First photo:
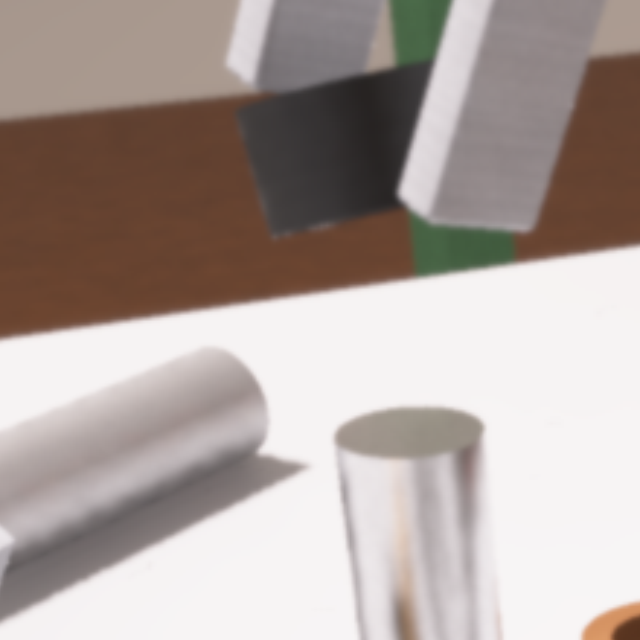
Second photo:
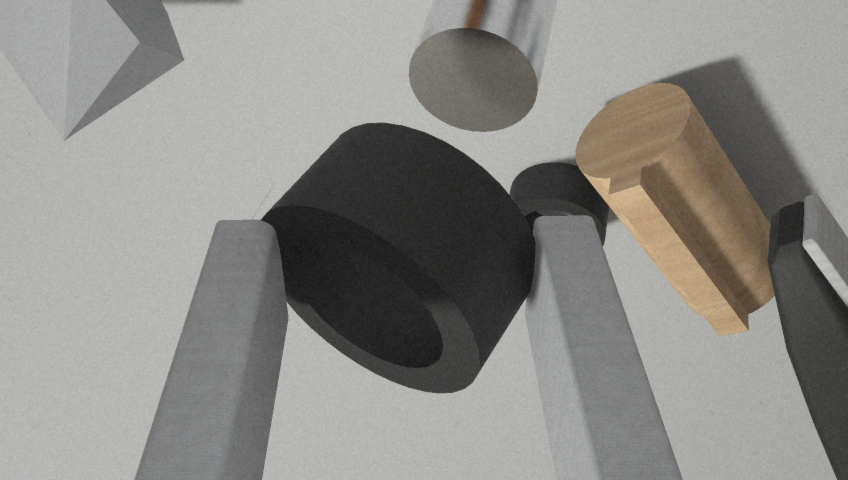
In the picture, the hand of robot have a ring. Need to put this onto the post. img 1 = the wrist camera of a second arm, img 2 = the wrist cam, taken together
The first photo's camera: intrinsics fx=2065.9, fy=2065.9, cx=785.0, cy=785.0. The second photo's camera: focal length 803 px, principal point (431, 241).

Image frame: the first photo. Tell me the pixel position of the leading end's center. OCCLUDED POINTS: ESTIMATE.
(395, 209)
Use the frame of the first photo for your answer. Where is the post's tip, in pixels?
(409, 431)
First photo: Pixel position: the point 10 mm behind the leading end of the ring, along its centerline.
(367, 109)
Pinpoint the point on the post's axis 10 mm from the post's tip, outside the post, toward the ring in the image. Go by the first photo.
(400, 341)
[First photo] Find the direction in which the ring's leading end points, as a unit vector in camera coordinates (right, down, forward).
[0.22, 0.93, 0.29]
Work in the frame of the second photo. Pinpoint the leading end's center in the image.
(429, 220)
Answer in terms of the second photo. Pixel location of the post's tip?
(472, 83)
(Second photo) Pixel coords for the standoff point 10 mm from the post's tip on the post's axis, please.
(455, 138)
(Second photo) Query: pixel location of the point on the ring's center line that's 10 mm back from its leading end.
(377, 287)
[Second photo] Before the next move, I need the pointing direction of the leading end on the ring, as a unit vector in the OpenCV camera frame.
[0.51, -0.67, 0.53]
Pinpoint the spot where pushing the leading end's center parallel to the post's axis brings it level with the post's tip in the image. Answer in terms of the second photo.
(472, 76)
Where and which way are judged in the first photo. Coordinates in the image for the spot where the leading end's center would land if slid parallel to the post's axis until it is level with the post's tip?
(417, 429)
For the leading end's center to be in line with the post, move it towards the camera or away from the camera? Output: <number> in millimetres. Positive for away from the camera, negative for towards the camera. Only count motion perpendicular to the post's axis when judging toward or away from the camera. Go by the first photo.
-0.5
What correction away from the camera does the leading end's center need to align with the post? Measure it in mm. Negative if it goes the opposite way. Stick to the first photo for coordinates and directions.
-0.5
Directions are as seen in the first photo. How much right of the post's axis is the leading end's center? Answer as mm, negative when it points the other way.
+0.9
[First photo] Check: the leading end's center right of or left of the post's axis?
Right
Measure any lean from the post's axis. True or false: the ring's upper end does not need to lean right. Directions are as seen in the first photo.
false
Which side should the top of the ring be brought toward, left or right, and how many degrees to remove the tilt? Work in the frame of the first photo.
Right, 10°
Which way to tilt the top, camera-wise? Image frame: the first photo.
Toward the camera.
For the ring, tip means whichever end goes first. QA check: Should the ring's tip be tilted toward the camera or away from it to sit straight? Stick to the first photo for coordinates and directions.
The tip should be tilted 15° away from the camera.
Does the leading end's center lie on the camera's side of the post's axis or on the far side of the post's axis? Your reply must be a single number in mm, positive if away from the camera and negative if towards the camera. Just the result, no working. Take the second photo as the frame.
-1.0
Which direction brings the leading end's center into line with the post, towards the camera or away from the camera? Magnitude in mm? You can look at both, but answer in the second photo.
Away, 1.0 mm
